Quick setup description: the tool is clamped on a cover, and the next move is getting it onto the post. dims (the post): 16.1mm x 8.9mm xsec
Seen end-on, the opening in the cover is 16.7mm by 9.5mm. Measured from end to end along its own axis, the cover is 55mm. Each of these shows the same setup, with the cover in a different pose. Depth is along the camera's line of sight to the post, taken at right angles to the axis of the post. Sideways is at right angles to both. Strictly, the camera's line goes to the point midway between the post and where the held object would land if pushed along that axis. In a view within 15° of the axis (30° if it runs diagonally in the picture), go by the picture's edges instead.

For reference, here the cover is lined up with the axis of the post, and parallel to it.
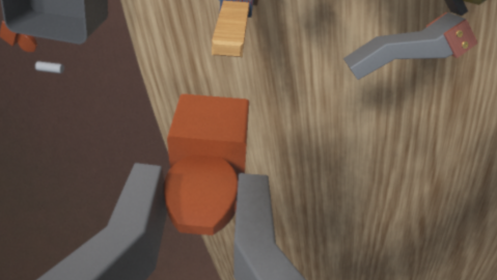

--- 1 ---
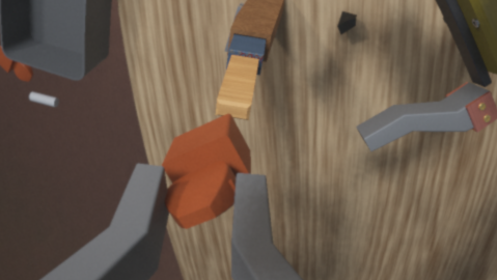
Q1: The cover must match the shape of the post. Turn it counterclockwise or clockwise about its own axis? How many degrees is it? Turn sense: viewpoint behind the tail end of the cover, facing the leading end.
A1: clockwise, 34°
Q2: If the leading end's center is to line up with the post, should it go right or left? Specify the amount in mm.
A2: right, 5 mm
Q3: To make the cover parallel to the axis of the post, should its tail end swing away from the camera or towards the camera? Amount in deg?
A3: away, 14°
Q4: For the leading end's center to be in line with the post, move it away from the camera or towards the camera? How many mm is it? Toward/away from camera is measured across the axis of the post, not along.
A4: towards, 3 mm
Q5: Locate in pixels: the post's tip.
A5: [232, 111]

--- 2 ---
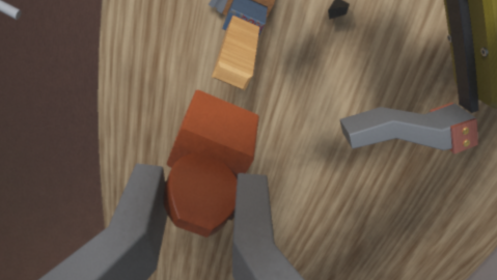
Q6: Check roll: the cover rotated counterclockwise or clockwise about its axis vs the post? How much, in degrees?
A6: 0°
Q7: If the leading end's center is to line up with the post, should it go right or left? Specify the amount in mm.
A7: right, 1 mm
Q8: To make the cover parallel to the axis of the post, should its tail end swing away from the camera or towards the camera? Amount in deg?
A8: 0°
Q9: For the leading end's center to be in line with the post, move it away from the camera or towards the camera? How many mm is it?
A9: towards, 8 mm
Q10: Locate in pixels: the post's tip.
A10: [231, 77]

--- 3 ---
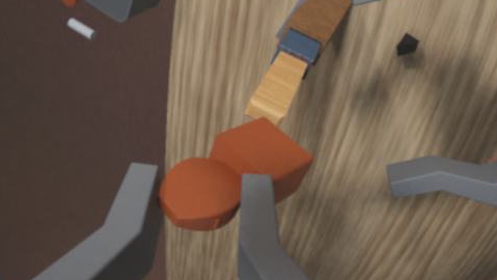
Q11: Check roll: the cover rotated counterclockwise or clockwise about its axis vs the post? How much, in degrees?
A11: counterclockwise, 3°
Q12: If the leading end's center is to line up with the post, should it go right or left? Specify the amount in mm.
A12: left, 12 mm
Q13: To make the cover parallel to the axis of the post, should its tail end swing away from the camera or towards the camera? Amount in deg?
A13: away, 2°
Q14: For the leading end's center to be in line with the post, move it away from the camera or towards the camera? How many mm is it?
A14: towards, 2 mm
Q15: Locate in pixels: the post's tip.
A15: [263, 116]

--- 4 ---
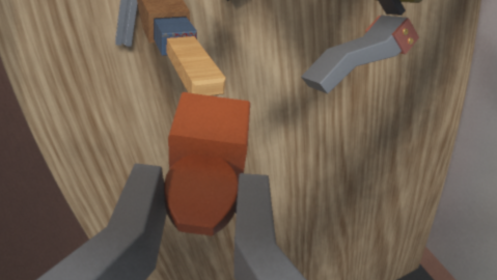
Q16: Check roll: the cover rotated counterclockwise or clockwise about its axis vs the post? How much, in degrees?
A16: clockwise, 1°
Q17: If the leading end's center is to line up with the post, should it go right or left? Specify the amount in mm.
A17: right, 4 mm
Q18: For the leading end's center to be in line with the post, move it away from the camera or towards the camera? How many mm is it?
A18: away, 4 mm
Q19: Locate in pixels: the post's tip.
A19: [209, 89]

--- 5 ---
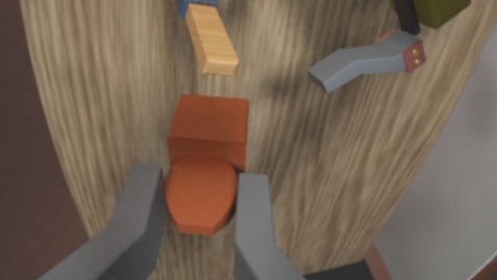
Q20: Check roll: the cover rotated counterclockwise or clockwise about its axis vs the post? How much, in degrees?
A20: counterclockwise, 14°
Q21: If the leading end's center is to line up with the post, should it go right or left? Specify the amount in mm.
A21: right, 10 mm
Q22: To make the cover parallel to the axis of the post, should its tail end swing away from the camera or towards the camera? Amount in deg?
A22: away, 11°
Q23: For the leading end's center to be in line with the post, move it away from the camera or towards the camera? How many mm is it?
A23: away, 5 mm
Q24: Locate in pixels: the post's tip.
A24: [221, 69]
